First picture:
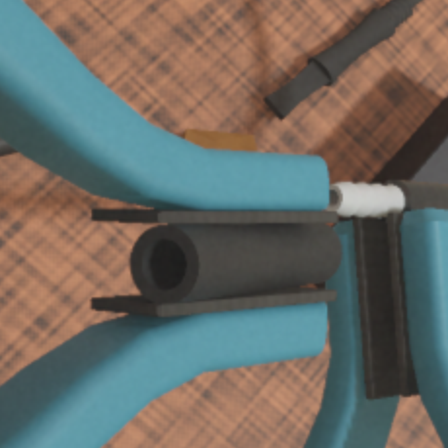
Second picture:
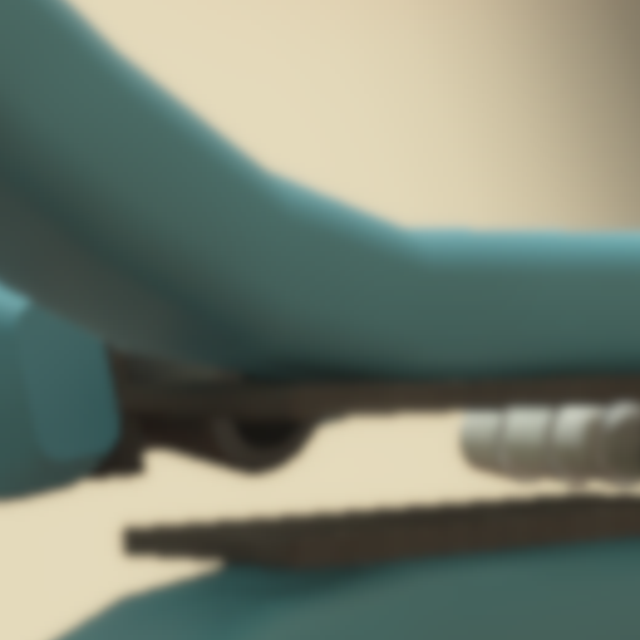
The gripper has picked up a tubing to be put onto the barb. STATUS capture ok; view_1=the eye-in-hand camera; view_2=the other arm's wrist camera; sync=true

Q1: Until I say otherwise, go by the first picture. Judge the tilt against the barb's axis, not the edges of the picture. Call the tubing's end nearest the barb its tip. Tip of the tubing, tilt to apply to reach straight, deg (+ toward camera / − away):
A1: 11.3°

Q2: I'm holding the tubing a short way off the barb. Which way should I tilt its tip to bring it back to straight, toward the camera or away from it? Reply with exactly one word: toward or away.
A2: toward

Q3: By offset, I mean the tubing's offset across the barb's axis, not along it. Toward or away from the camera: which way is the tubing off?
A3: Toward the camera

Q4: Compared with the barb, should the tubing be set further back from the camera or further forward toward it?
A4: Further back

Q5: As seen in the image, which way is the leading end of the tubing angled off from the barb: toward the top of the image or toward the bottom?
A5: top

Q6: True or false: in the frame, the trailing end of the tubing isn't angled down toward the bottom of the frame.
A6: False

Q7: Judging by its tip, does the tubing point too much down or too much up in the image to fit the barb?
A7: up

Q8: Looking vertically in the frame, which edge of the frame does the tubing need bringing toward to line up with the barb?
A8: The top edge

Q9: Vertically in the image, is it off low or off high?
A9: Low

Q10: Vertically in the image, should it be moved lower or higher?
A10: Higher
